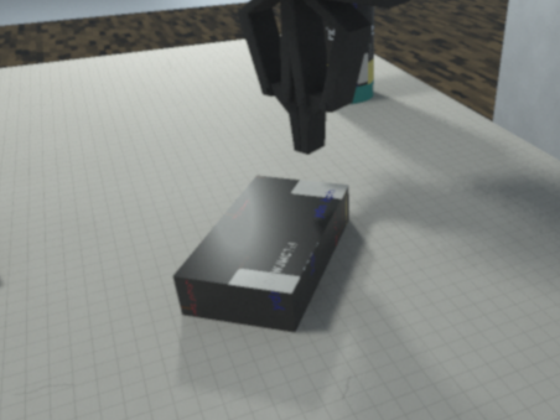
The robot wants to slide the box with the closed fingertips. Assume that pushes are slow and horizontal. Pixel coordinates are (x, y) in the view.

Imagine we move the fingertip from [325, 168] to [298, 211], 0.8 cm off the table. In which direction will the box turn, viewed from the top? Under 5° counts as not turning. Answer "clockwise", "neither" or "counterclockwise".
neither
